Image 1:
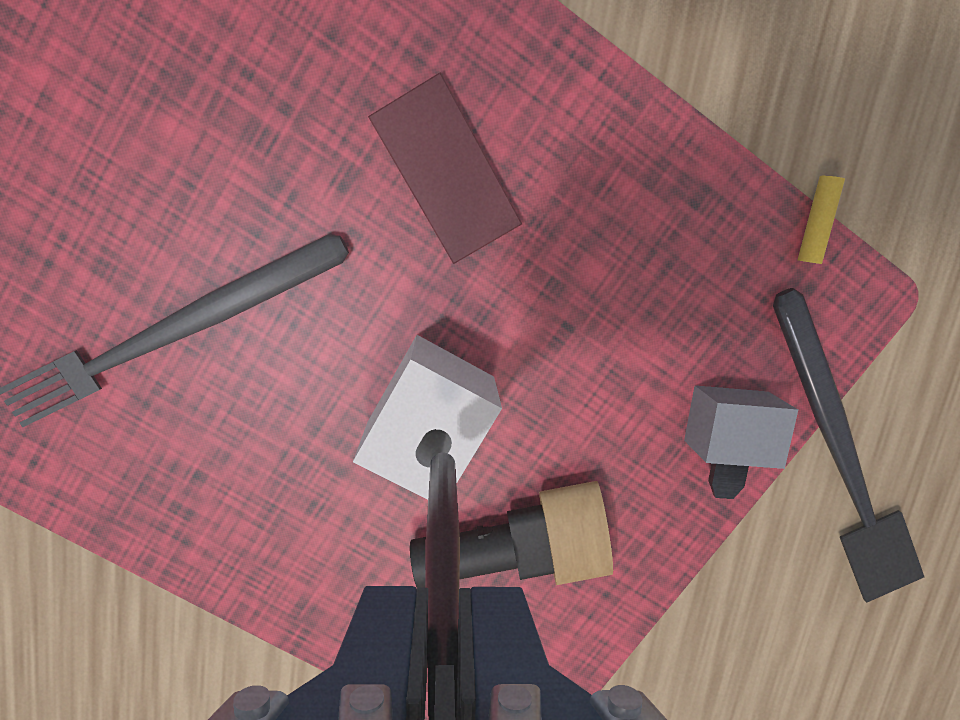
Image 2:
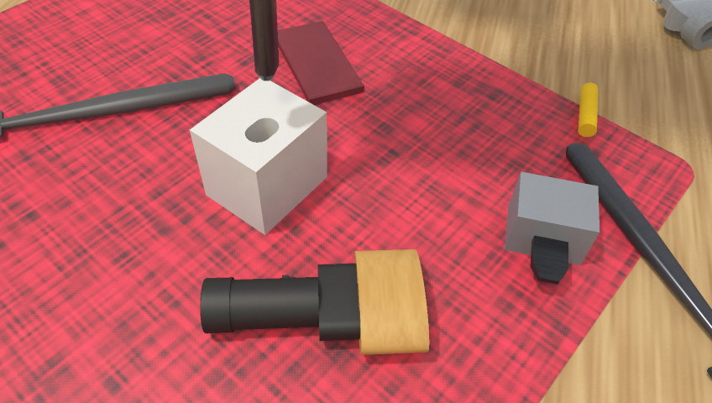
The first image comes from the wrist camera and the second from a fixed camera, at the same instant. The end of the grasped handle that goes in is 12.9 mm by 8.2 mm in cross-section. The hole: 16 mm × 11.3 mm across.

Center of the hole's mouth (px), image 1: (433, 448)
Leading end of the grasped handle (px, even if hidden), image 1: (442, 467)
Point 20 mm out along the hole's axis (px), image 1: (432, 470)
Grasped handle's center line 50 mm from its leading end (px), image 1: (442, 532)
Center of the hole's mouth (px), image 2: (262, 129)
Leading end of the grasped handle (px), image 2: (267, 75)
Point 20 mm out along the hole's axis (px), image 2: (257, 94)
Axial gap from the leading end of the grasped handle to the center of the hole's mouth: 27 mm
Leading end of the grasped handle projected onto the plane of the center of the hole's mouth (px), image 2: (272, 124)
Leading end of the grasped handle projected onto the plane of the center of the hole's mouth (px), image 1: (443, 438)
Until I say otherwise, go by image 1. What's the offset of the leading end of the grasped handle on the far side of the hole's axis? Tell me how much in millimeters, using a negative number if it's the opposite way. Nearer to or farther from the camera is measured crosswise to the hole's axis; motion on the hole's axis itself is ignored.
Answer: -4
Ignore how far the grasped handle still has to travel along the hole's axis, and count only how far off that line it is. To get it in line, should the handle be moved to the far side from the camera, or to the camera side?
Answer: To the far side from the camera, 4 mm.
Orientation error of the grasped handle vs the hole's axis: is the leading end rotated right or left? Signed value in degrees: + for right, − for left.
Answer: 0
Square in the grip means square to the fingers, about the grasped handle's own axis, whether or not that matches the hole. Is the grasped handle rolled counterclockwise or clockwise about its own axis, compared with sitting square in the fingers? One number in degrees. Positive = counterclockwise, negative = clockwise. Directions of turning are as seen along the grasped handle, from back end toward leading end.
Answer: 0
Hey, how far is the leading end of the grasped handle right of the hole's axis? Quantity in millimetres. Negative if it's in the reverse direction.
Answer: 3
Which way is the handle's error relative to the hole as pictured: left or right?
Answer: Right
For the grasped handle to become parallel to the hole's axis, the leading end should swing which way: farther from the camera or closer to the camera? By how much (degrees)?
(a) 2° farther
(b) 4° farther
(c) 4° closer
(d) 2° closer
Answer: c
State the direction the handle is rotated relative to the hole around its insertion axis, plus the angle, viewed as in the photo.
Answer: counterclockwise, 28°
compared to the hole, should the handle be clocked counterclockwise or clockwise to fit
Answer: clockwise
